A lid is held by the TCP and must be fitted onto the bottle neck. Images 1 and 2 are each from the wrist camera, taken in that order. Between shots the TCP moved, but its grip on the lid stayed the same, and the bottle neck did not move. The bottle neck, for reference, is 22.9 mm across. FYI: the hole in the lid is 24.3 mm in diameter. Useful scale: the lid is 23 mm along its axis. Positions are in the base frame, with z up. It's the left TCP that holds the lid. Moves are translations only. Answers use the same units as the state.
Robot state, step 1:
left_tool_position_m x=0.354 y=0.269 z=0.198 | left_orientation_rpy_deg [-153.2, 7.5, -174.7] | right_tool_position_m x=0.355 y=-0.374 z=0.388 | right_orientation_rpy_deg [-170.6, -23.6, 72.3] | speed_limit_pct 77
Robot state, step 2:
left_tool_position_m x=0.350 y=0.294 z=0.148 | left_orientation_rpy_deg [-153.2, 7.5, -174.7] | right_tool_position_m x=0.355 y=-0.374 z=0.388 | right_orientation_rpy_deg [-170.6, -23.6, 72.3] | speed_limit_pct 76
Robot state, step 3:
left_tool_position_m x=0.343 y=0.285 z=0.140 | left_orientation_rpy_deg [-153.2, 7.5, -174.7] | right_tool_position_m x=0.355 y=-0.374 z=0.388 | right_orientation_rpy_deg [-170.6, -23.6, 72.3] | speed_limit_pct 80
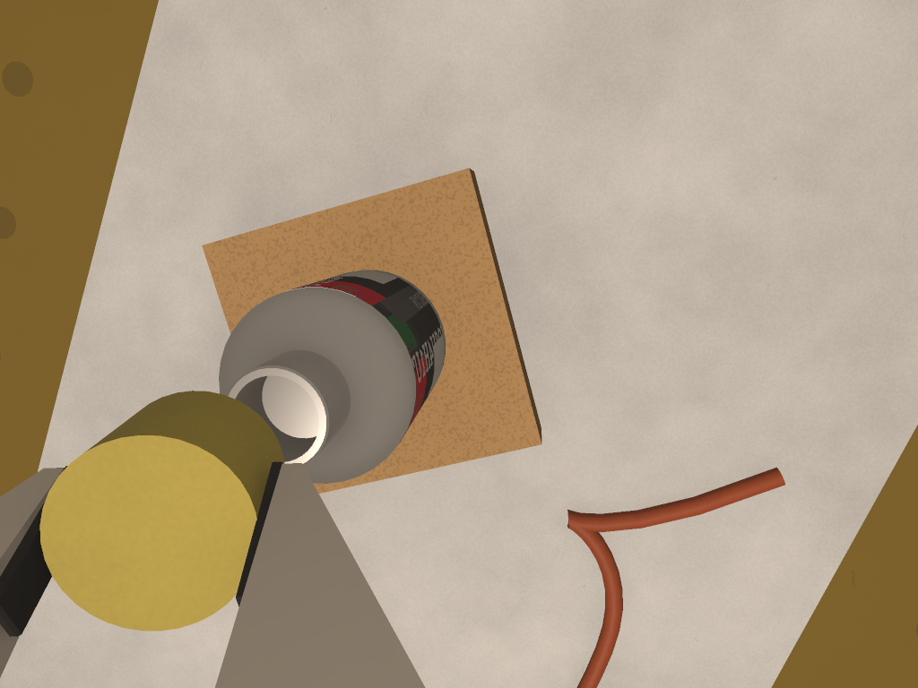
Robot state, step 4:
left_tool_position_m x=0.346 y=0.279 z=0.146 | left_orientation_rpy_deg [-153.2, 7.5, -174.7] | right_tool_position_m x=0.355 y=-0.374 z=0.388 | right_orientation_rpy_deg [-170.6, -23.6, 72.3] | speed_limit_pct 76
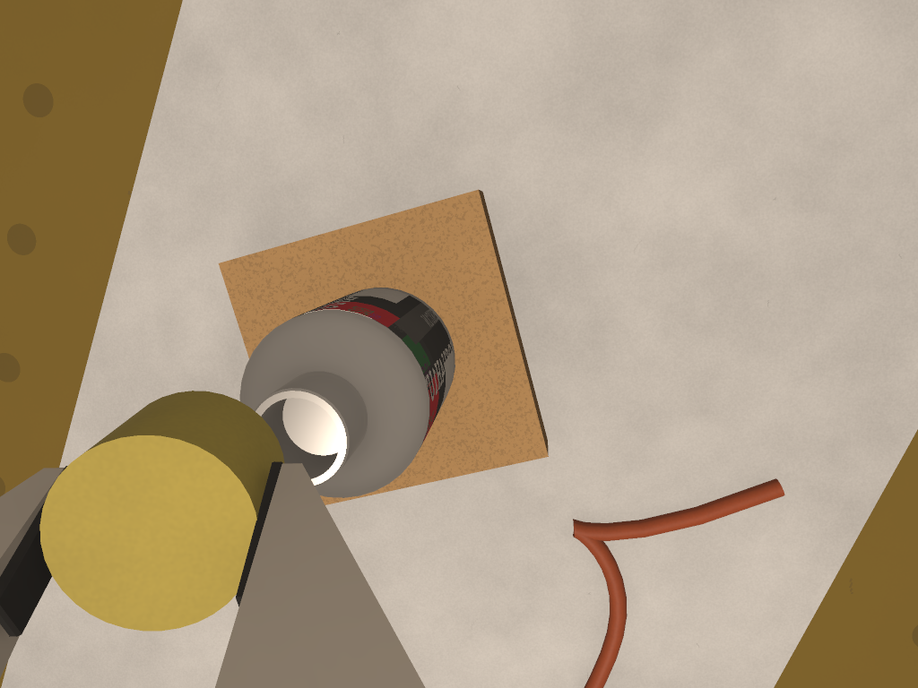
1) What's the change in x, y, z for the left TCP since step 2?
x=-0.004 y=-0.015 z=-0.002
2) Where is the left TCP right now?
x=0.346 y=0.279 z=0.146
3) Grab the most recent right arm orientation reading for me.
[-170.6, -23.6, 72.3]
